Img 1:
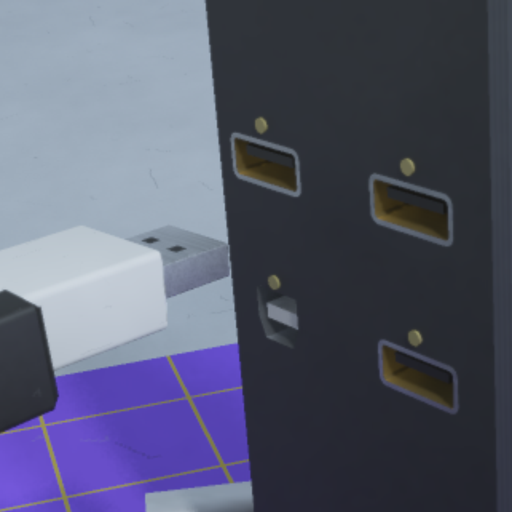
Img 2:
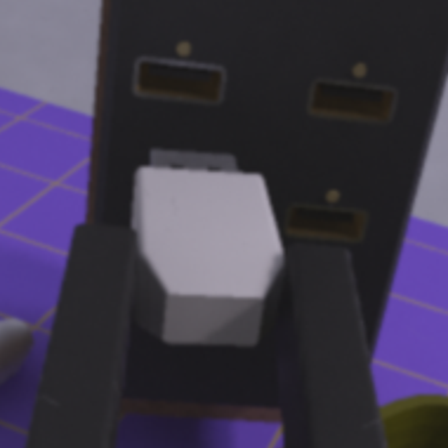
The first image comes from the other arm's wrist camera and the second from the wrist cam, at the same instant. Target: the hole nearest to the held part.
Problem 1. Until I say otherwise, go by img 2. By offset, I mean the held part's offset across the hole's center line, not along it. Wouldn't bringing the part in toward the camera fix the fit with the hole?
Yes
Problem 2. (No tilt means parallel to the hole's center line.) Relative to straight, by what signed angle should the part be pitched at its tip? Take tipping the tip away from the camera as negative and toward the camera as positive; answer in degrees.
+2°
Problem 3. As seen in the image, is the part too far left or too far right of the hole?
Too far right
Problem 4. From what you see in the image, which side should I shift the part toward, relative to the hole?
The left
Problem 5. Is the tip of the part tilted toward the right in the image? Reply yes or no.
no
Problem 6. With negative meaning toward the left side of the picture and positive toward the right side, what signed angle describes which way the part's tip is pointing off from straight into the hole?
-3°
